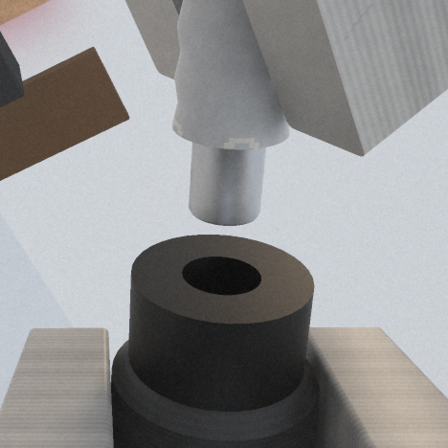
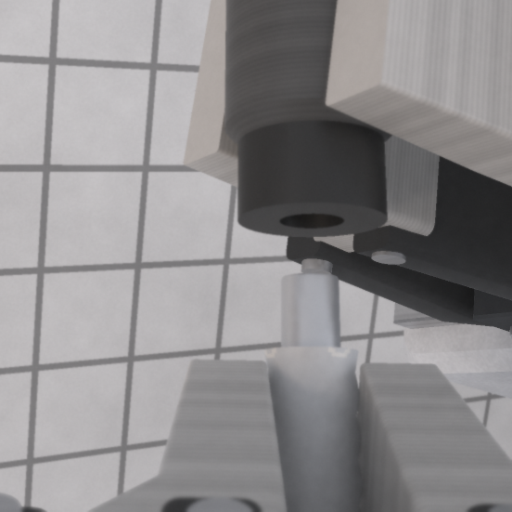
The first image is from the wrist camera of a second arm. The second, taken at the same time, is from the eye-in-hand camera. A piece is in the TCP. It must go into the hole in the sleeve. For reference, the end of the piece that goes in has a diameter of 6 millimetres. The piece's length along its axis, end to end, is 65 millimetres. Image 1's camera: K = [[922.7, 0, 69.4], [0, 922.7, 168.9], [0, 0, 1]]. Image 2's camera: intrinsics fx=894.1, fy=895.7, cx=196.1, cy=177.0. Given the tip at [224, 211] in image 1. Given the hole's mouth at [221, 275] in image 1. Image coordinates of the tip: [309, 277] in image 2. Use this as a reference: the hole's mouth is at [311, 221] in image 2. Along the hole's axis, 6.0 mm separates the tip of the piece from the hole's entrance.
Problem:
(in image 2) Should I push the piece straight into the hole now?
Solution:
Yes. It's lined up and straight, so push it straight in.
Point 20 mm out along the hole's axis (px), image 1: [238, 52]
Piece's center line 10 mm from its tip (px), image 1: [232, 99]
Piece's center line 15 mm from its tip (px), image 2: [312, 427]
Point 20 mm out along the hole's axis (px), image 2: [314, 417]
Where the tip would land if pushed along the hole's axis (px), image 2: [308, 221]
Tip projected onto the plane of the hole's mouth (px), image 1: [219, 273]

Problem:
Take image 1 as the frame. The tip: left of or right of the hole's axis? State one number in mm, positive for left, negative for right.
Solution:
0.2

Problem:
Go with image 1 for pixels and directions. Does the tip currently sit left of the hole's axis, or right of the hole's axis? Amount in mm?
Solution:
Left, 0.2 mm
